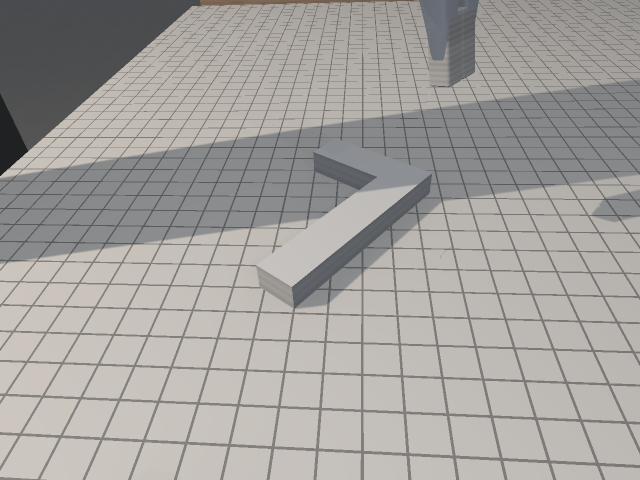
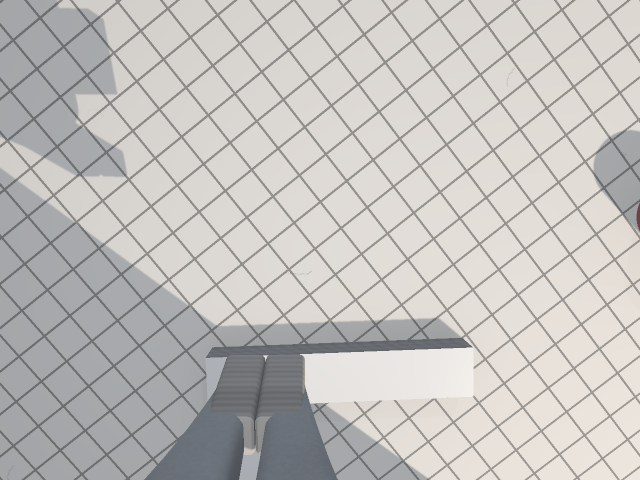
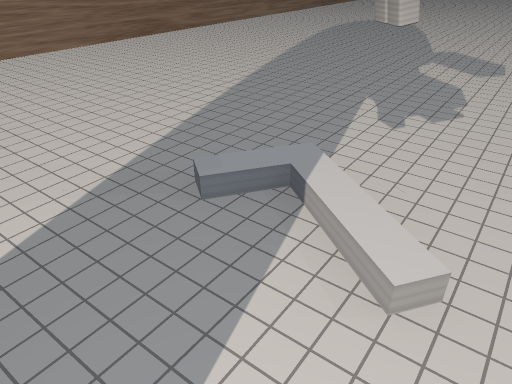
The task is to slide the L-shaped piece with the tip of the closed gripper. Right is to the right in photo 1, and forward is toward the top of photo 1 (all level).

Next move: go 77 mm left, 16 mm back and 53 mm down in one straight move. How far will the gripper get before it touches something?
All the way
